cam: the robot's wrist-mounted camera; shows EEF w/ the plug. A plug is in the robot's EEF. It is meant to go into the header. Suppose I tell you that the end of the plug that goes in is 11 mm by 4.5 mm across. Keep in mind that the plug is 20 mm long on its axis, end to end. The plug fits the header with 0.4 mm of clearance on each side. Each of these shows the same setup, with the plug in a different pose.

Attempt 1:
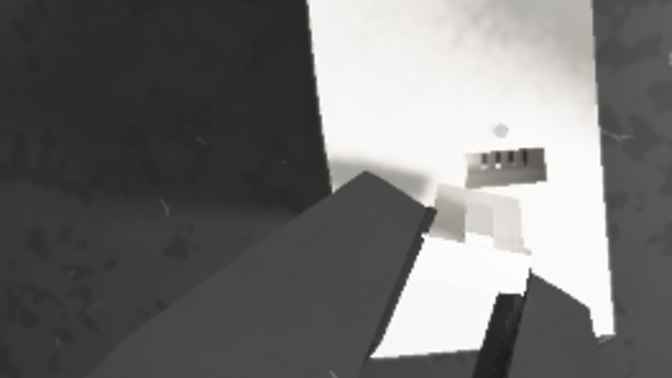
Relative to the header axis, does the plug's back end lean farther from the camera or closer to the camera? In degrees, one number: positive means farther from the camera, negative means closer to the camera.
0
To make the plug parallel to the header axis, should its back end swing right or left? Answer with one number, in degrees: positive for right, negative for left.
0
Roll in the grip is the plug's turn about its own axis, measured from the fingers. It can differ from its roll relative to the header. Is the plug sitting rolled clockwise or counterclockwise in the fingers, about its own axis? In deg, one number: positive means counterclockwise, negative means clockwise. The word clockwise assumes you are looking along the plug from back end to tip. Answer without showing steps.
22
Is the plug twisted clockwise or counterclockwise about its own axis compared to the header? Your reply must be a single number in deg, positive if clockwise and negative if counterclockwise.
17
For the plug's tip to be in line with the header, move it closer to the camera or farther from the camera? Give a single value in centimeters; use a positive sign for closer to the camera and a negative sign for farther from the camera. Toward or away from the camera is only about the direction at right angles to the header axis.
0.26
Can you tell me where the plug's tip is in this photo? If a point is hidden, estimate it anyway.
[475, 205]
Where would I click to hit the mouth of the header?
[504, 168]
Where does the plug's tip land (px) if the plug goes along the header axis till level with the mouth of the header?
[477, 184]
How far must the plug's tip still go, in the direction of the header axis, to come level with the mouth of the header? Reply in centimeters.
0.85 cm

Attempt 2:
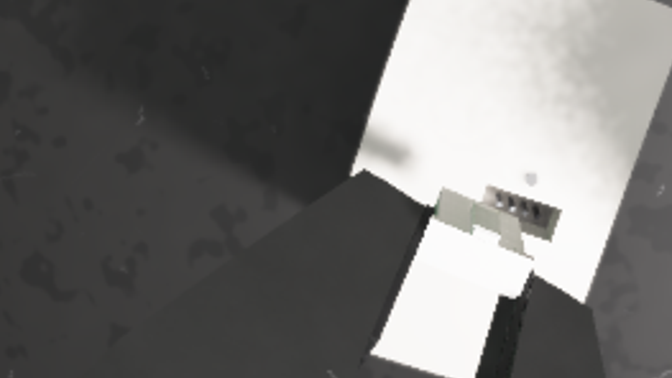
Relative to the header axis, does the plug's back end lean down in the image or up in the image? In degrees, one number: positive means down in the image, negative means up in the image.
0
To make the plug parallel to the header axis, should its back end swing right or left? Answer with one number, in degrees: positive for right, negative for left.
0
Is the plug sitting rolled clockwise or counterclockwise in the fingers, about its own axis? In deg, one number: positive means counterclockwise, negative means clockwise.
10
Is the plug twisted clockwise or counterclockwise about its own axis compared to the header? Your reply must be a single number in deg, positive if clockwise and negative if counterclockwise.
4
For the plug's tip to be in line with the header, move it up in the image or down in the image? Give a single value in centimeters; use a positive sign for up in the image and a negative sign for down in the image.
-0.26
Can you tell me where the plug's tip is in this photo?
[474, 217]
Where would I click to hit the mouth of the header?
[519, 213]
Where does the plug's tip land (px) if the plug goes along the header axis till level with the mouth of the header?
[474, 198]
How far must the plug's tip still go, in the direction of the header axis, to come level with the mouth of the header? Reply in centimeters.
Unclear when looking along the axis: about 0.30 to 1.70 cm. A side view would settle it.

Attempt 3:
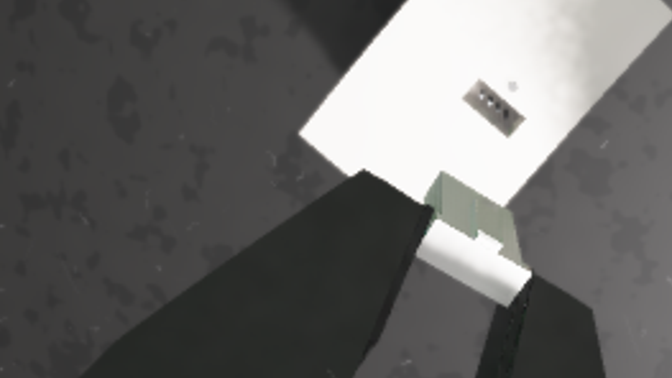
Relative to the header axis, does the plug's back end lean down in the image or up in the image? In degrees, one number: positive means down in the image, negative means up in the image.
3
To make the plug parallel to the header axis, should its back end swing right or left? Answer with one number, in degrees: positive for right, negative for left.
-3
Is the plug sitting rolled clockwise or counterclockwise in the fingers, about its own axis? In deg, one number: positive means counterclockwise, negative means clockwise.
0
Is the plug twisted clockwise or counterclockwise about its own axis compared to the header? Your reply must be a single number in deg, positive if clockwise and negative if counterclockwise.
-7
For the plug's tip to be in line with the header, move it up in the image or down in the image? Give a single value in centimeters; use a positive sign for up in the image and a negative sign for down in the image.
0.22
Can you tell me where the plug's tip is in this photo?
[467, 203]
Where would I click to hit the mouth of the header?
[493, 108]
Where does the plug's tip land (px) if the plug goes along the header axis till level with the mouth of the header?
[477, 121]
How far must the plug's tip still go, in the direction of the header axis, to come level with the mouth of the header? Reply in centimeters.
Unclear when looking along the axis: about 4.00 to 5.70 cm. A side view would settle it.

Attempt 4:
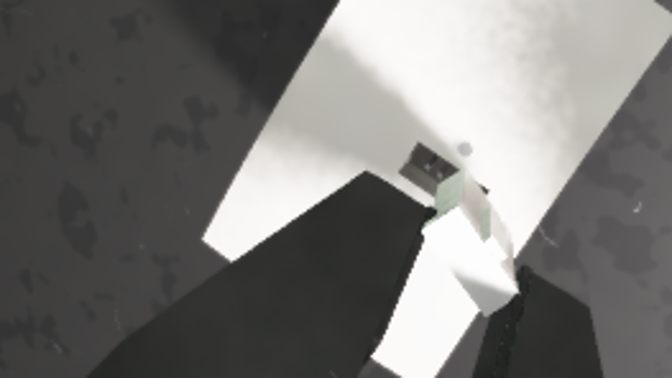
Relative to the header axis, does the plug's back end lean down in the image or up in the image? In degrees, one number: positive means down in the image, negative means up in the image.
4
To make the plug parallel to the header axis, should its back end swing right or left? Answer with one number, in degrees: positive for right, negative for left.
-5
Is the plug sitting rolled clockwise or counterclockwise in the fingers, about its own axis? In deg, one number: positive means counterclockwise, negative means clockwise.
-23
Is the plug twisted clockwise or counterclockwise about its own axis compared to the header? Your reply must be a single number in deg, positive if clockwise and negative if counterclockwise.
23
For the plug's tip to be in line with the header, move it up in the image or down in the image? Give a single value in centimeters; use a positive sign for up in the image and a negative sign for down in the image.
0.32
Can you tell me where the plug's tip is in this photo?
[475, 208]
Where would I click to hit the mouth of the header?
[444, 181]
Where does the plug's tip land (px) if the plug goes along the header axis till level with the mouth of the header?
[477, 204]
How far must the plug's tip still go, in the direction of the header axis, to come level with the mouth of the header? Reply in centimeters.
0.22 cm

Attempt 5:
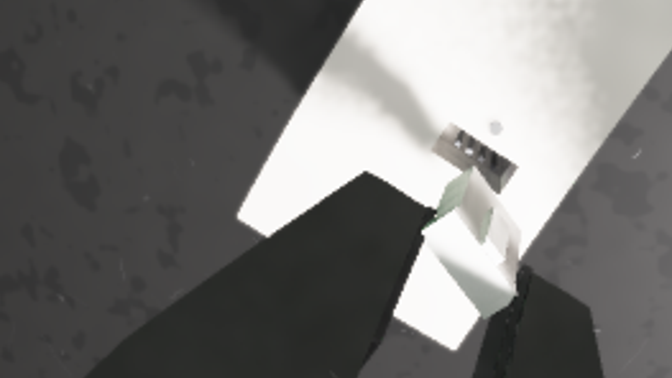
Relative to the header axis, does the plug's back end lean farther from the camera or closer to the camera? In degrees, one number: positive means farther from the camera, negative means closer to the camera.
-1
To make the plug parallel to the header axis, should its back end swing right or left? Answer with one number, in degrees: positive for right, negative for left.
3
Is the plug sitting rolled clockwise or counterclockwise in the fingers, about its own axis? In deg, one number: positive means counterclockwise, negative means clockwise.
-22
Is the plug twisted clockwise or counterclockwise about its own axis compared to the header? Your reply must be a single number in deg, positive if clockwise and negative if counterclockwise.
22
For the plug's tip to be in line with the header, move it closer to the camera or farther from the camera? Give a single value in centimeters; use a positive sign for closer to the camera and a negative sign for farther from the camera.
0.32
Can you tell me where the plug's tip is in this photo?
[484, 207]
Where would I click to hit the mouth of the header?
[474, 158]
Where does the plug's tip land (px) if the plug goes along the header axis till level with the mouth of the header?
[488, 182]
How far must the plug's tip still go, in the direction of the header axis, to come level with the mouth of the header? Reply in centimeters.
0.95 cm

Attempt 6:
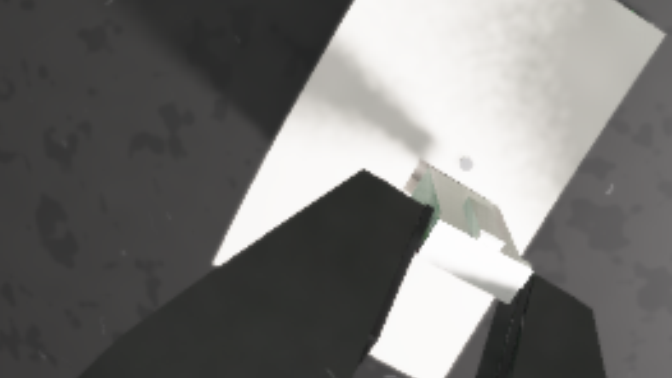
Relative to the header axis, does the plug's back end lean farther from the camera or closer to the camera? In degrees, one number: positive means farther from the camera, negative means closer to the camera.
2
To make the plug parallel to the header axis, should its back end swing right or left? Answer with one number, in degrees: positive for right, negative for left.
-10
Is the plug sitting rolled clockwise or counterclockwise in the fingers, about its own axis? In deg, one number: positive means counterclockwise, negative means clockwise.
0
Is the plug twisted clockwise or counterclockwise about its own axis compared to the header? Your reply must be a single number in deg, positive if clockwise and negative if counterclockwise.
2
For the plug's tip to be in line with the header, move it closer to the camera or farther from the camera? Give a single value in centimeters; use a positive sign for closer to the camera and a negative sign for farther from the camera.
-0.24
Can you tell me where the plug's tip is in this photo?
[455, 199]
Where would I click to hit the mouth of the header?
[447, 195]
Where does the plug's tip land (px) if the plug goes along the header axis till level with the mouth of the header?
[458, 181]
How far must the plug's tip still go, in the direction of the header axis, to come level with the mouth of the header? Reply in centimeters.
0.85 cm

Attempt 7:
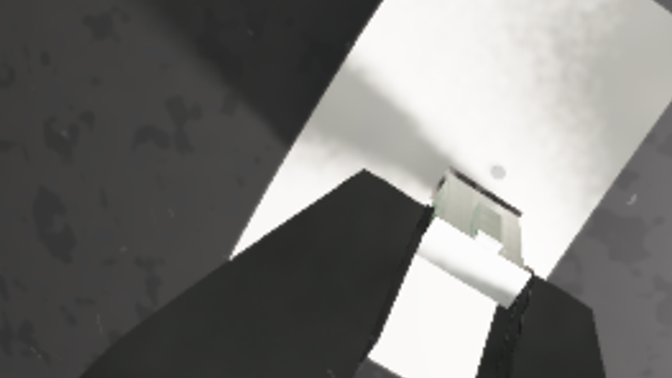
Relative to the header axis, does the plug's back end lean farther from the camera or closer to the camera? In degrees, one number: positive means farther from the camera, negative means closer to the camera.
0
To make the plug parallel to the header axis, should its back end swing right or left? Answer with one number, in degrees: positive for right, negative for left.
0
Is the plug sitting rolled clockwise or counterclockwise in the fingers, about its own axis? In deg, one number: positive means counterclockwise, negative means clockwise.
0
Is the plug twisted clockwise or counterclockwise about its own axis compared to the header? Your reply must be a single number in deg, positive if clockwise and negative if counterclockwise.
0
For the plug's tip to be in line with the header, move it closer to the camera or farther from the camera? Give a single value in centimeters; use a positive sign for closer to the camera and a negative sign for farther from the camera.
0.00
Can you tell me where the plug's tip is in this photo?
[476, 209]
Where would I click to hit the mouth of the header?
[476, 205]
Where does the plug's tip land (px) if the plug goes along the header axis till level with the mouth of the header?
[476, 205]
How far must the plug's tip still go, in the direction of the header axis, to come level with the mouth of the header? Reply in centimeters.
0.17 cm

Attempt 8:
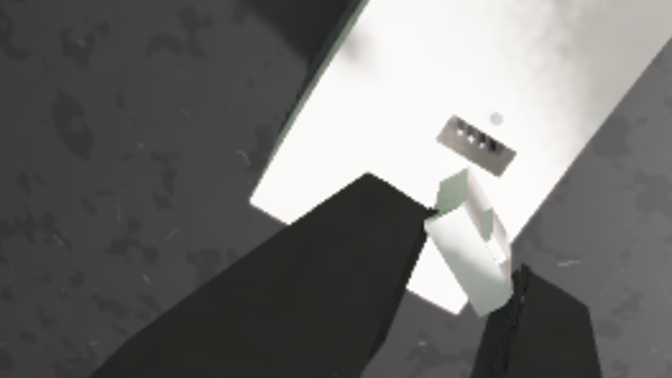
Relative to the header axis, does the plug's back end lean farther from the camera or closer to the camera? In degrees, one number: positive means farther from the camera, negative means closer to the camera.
-12
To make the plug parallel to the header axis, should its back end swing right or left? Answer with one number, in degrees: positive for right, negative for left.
1
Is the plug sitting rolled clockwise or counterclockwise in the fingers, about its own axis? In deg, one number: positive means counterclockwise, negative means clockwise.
-28
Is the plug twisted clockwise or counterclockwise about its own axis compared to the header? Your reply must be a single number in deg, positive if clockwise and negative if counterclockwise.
28
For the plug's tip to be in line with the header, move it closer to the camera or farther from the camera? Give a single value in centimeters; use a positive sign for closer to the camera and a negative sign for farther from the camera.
0.03
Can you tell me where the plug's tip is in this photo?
[474, 208]
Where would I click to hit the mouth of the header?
[476, 146]
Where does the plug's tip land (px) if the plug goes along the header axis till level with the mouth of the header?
[476, 148]
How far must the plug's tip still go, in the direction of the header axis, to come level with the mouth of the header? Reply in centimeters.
1.76 cm
